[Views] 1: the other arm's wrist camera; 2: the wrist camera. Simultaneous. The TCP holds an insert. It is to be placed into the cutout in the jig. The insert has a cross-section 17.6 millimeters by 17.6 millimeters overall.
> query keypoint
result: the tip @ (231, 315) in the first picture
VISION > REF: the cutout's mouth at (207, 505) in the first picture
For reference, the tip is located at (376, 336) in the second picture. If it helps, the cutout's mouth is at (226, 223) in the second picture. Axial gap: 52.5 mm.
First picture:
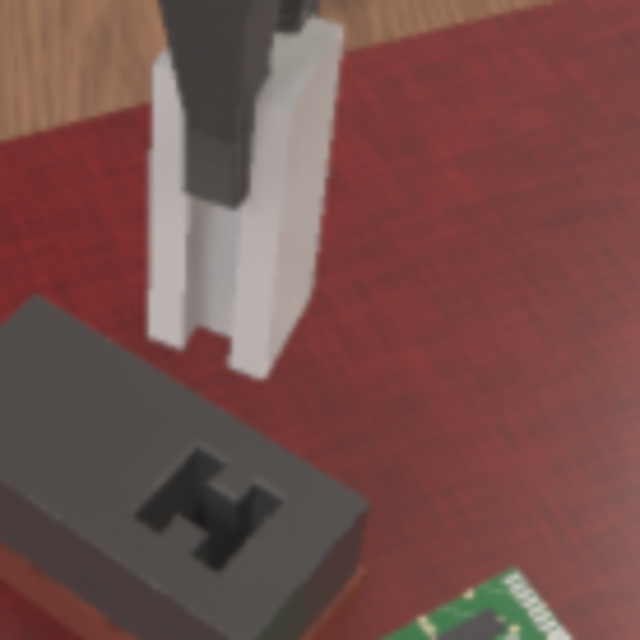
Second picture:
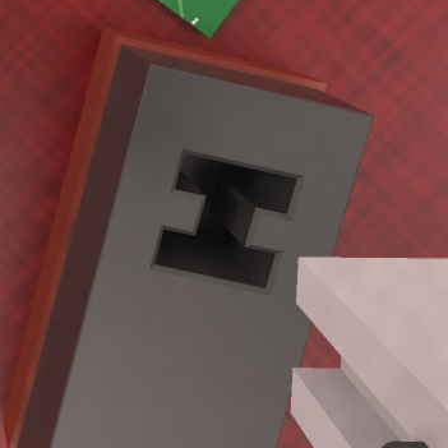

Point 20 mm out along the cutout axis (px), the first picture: (209, 437)
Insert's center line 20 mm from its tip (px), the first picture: (238, 213)
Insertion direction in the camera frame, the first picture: [0.04, 0.65, 0.76]
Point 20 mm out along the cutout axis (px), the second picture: (268, 265)
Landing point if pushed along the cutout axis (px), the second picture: (234, 203)
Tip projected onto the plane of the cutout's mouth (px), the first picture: (222, 517)
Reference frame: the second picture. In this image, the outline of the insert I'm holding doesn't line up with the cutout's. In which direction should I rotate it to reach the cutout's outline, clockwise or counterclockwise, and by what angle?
Clockwise, 12.9°.
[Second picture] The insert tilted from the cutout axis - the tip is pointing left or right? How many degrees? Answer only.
Right, 2.6 degrees
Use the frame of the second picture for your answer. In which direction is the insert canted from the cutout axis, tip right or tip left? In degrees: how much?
Right, 2.6 degrees
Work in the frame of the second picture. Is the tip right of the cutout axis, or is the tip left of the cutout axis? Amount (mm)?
Right, 1 mm
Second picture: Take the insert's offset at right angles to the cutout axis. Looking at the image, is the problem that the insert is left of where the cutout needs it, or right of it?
It's right of it.
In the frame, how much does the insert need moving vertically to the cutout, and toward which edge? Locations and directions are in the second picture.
3 mm, toward the bottom edge
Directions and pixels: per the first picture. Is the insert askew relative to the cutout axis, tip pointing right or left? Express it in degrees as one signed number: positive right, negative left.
-1.5
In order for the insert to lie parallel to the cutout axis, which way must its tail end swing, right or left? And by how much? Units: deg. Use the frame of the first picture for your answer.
Left, 1.5 degrees
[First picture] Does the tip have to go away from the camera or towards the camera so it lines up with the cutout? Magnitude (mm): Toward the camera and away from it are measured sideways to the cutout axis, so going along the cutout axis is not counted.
Away, 2 mm
